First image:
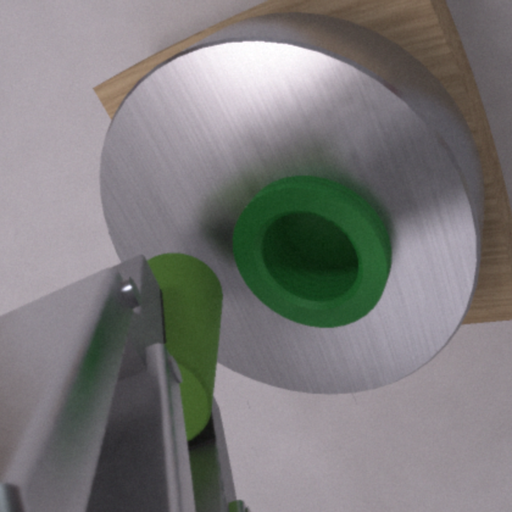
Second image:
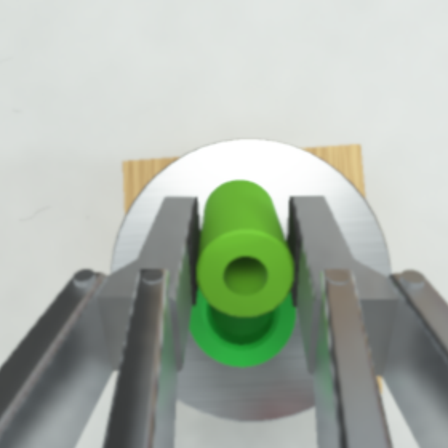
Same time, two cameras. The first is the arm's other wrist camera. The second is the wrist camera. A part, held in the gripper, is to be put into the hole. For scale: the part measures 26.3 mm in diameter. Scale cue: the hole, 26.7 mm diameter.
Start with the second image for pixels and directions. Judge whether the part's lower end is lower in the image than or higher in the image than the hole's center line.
Higher
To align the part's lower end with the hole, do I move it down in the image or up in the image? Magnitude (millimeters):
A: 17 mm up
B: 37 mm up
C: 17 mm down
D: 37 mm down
D
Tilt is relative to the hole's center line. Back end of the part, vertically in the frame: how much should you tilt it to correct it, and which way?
24.3°, up
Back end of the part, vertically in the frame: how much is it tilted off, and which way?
24.3°, down
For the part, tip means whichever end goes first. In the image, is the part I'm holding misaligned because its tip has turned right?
No
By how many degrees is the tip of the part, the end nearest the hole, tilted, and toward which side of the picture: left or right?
2.3° to the left
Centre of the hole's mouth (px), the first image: [307, 262]
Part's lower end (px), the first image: [176, 296]
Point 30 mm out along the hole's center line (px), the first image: [266, 335]
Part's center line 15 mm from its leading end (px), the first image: [169, 323]
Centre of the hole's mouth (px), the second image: [240, 310]
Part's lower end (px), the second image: [239, 212]
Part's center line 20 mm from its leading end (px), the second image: [241, 234]
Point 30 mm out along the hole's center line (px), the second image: [240, 324]
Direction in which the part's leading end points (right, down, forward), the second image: [0.03, -0.34, 0.94]
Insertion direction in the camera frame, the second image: [0.08, 0.08, 0.99]
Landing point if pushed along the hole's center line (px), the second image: [239, 214]
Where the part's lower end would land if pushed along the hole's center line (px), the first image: [192, 275]
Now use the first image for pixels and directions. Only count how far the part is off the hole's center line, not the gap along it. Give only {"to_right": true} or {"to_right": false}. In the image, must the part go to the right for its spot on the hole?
{"to_right": true}
